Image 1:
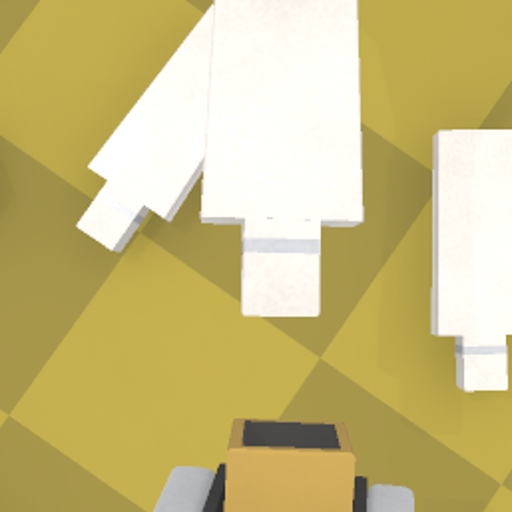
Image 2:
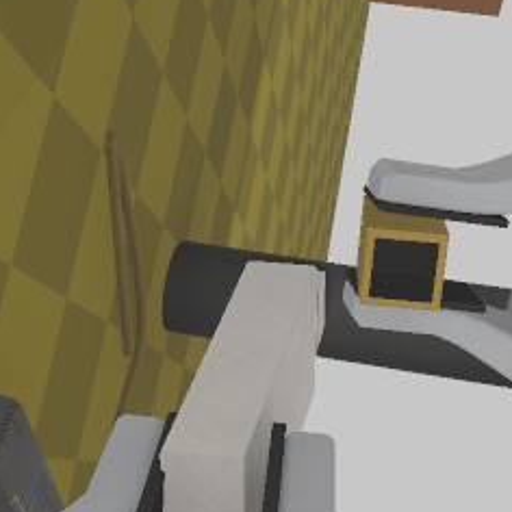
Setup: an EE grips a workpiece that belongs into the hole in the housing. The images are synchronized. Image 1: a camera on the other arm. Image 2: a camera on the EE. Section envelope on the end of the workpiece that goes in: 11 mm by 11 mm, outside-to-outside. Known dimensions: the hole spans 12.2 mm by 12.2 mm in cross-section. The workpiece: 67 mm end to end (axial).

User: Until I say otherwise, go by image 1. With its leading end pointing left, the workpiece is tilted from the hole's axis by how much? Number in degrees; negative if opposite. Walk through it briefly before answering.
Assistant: Leading end at [278, 315]
30 mm back along its center line: [282, 118]
If it were straight, that would be at [288, 115]
The difference has a component of 6.8 px left
At about 6.65 px/mm, that's 6.8 / 6.65 = 1.0 mm
Its back end leans asin(1.0 / 30) = 2° that way, so its leading end points right
Answer: -2
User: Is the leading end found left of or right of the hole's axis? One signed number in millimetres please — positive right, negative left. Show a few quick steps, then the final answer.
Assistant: Leading end at [278, 315], hole at [290, 434]
Gap along the axis ≈ 12.5 mm
Pushed straight in, it lands at [274, 398]
Its miss has a component of 18.0 px left
Scale that way ≈ 7.16 px/mm
Offset = 18.0 / 7.16 = 2.5 mm
Answer: -2.5
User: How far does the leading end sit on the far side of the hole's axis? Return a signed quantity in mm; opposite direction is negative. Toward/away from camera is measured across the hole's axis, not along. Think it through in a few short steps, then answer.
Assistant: Image 1: leading end at [278, 315], hole at [290, 434]
Image 2: leading end at [294, 296], hole at [403, 270]
Let g be the gap along the axis, d the offset away from image 1's camera, and s the offset to the right in image 1
s ≈ -2.5 mm
In image 1 it looks 17.3 mm out along the axis: 0.97 g + 0.26 d = 17.3
In image 2 it looks -19.9 mm across the axis (right is positive): -0.95 d + 0.3 s = -19.9
Solving: g = 12.4 mm, d = 20.2 mm
Answer: +20.2
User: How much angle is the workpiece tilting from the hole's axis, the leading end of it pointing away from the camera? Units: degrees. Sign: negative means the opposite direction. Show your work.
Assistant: If it were straight, the workpiece would be seen about 82° from end-on
It's seen about 89° from end-on
Its back end leans 89 - 82 = 7° away from the camera, so its leading end points toward the camera
Answer: -7
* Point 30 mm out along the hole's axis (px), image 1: [302, 201]
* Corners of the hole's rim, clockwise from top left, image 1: [244, 420], [334, 424], [341, 449], [241, 445]
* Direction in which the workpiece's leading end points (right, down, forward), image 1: [-0.02, 1.00, -0.06]
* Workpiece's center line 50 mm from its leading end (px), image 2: [234, 448]
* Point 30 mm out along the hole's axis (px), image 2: [416, 337]
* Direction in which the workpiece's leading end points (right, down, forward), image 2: [0.18, -0.30, 0.94]
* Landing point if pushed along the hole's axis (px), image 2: [296, 271]
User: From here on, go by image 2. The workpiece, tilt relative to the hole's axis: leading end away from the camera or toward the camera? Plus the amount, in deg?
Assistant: Toward, 1 degree
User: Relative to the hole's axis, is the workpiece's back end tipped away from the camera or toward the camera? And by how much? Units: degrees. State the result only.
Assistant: Away, 1 degree
